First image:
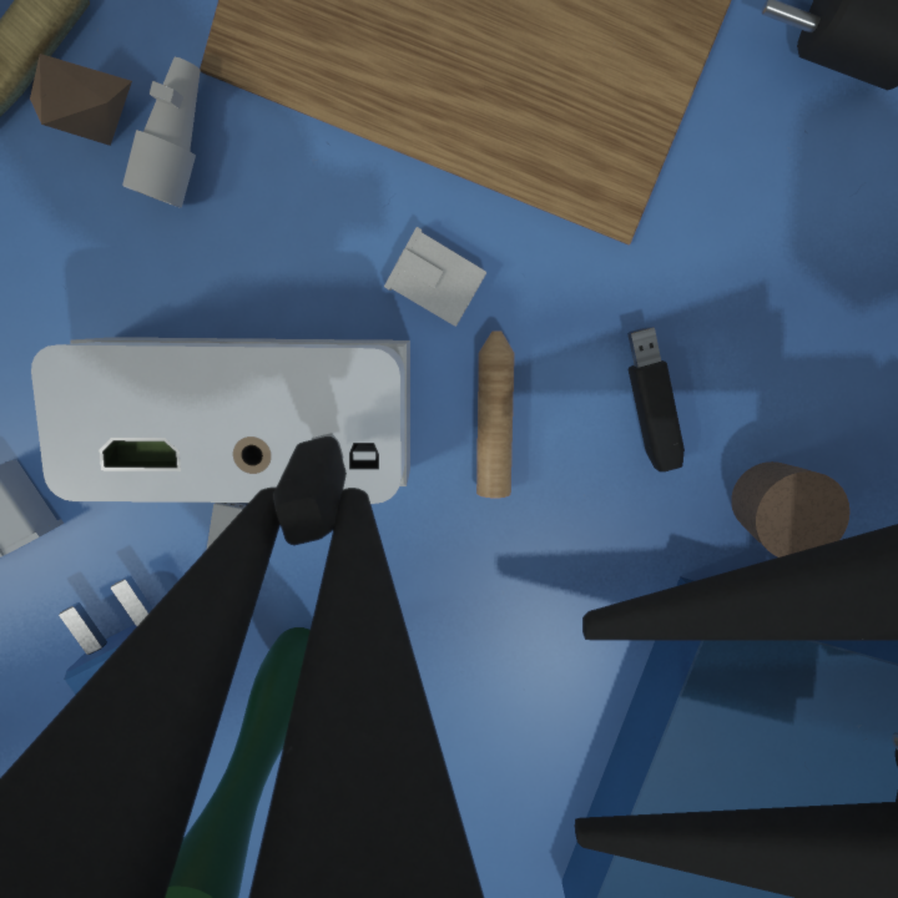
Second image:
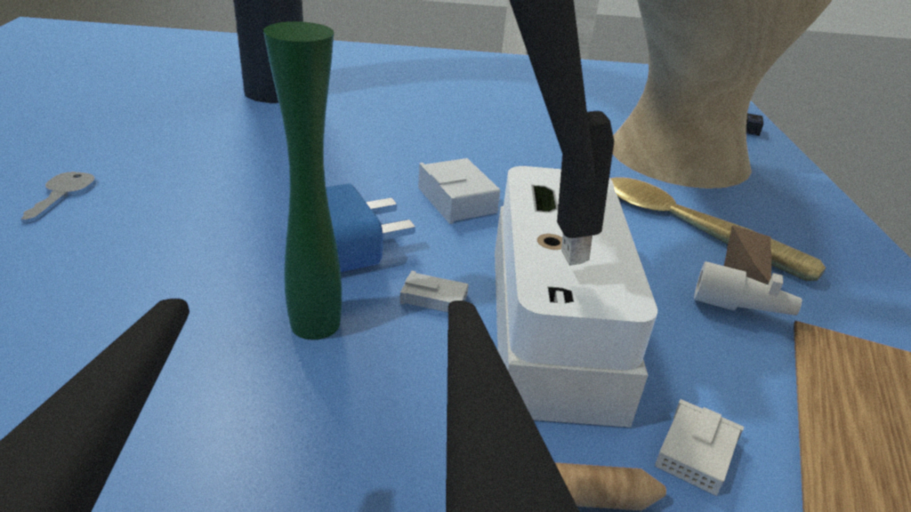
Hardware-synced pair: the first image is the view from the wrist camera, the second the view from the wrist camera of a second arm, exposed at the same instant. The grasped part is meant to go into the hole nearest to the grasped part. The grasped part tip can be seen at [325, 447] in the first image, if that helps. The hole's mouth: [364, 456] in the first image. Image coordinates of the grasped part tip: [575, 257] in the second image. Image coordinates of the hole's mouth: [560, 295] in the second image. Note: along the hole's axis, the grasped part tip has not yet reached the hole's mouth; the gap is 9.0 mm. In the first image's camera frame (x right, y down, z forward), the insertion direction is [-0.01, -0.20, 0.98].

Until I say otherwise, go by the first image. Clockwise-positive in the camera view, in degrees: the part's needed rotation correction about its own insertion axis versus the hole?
13°
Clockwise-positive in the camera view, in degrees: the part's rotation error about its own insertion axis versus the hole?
-13°
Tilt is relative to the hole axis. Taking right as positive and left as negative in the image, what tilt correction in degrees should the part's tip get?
4°
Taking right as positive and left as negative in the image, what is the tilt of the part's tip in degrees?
-4°
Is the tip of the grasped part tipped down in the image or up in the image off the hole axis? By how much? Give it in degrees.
6° up
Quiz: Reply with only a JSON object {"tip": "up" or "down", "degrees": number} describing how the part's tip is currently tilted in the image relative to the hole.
{"tip": "up", "degrees": 6}
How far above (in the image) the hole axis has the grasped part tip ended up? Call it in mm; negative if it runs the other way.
4.5
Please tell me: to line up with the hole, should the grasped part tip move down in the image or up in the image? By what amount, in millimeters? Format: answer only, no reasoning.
4.5 mm down
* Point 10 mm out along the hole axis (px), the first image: [359, 464]
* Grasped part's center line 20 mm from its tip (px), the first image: [317, 472]
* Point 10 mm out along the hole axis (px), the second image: [566, 270]
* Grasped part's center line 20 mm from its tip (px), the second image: [581, 206]
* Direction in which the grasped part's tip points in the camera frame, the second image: [0.02, 0.78, 0.62]
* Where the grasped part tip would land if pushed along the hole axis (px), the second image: [570, 279]
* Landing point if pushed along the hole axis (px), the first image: [331, 441]
